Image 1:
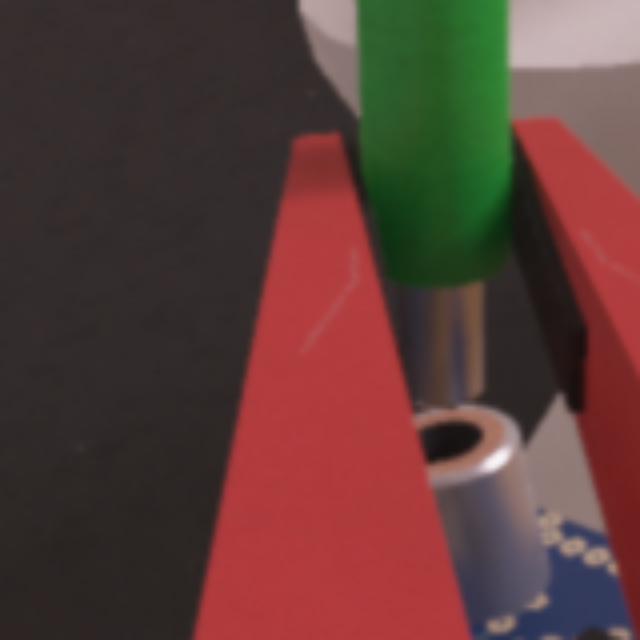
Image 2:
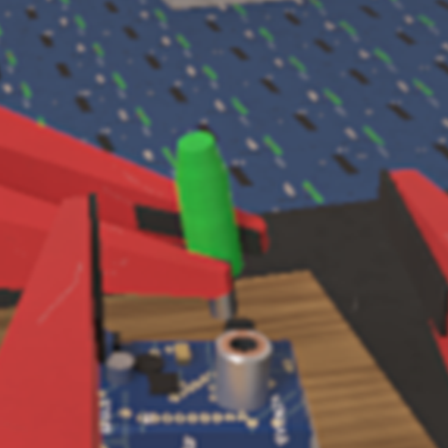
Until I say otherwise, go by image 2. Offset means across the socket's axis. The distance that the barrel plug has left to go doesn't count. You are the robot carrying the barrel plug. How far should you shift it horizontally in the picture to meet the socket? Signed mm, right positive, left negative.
+4 mm
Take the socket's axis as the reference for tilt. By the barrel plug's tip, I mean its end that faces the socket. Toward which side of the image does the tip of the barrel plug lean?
Right
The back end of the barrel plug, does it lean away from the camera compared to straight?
No
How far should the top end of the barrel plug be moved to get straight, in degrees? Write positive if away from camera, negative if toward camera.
+7°
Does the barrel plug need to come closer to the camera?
Yes.
